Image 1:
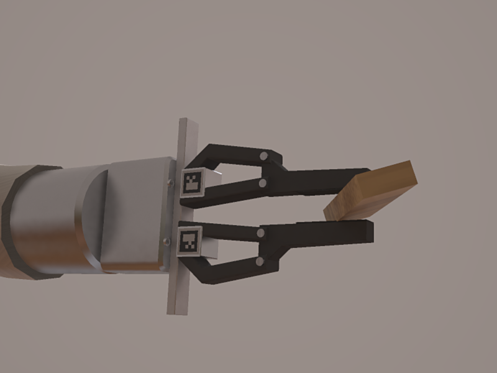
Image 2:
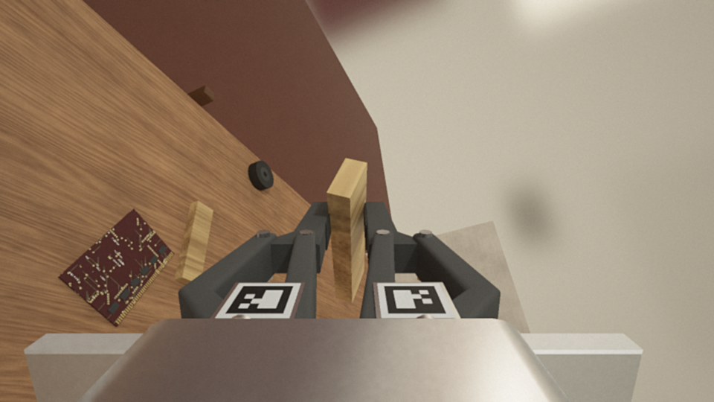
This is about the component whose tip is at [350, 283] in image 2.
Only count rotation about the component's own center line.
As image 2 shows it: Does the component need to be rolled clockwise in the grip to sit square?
no
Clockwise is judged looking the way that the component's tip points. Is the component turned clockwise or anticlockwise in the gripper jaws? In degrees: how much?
clockwise, 18°
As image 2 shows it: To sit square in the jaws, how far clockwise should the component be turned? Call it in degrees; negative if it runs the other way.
-18
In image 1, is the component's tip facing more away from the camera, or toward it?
toward
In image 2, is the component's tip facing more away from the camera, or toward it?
away
